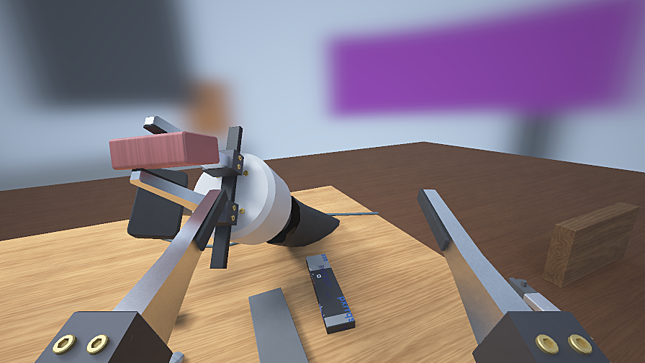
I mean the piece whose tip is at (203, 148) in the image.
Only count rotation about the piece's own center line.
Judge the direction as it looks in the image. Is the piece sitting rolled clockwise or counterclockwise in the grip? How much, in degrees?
counterclockwise, 23 deg
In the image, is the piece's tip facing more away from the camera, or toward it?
toward
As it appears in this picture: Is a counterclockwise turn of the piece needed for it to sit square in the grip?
no
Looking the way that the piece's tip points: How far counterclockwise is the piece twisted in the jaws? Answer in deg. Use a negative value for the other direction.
-23
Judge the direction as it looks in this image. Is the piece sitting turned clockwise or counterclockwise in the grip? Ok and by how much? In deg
counterclockwise, 23 deg
